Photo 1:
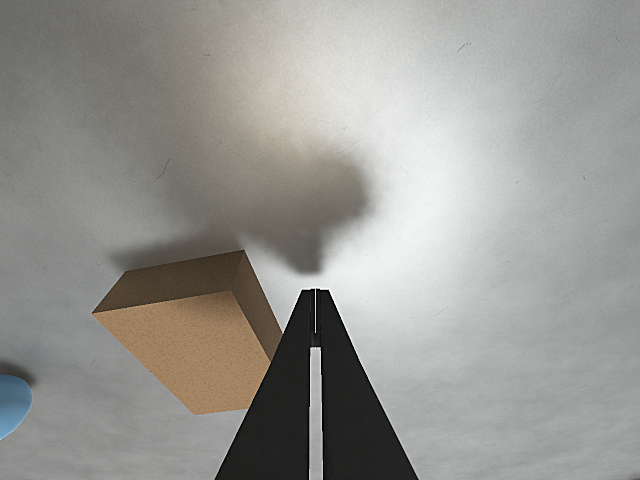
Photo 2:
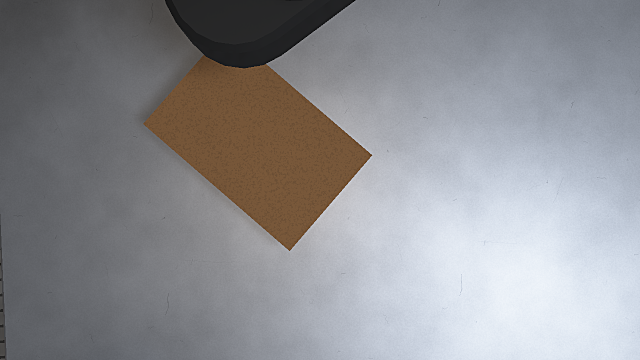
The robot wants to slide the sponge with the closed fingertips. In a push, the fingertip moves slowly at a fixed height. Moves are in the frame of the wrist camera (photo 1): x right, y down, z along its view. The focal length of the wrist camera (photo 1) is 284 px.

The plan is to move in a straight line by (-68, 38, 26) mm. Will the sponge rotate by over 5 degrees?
No
